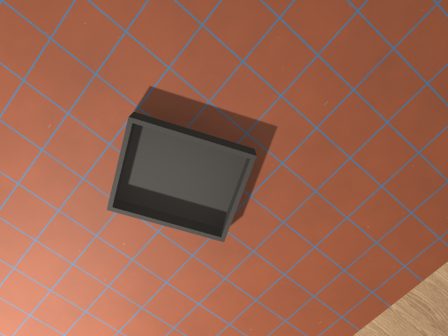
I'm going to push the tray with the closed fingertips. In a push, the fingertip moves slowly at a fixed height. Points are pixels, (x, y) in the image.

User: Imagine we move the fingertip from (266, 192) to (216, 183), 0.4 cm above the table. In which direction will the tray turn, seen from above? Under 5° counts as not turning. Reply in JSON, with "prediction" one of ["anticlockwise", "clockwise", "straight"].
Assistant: {"prediction": "straight"}
